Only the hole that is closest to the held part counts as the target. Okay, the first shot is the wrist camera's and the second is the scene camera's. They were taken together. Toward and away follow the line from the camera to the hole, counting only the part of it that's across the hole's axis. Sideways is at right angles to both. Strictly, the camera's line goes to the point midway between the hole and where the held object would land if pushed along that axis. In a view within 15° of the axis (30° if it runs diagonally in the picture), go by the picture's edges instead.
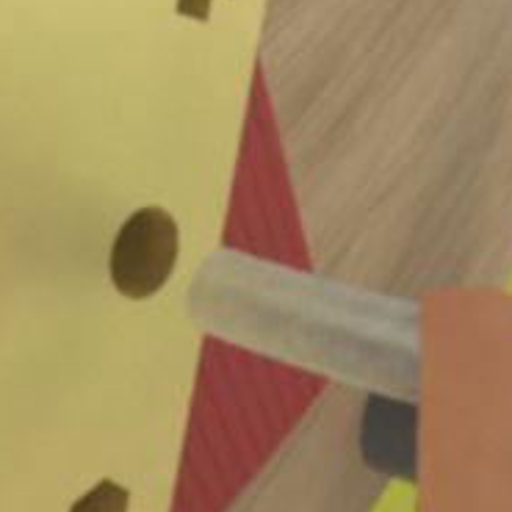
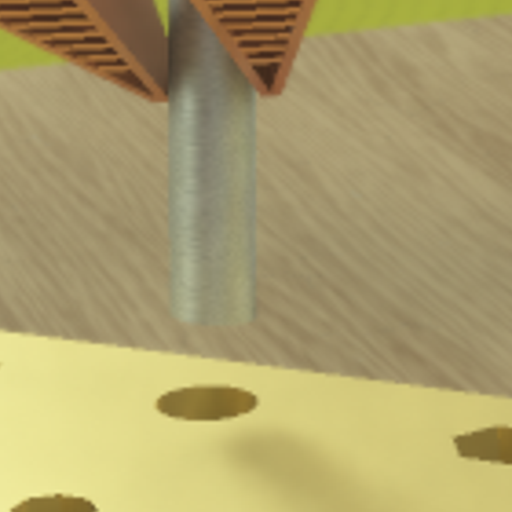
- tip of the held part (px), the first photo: (213, 289)
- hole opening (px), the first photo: (145, 253)
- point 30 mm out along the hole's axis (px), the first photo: (346, 315)
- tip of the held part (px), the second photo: (213, 314)
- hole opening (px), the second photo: (206, 402)
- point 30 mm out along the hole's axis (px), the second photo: (186, 166)
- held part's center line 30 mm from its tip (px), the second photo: (211, 74)
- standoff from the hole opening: 11 mm
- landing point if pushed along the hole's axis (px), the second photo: (220, 403)
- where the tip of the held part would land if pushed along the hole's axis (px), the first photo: (145, 266)

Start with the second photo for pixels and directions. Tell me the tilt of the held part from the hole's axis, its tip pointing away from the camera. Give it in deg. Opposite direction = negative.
-3

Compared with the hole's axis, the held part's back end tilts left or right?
right

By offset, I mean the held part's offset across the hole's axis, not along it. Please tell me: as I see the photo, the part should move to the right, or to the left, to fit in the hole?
To the left

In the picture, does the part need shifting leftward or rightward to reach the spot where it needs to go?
It needs shifting leftward.
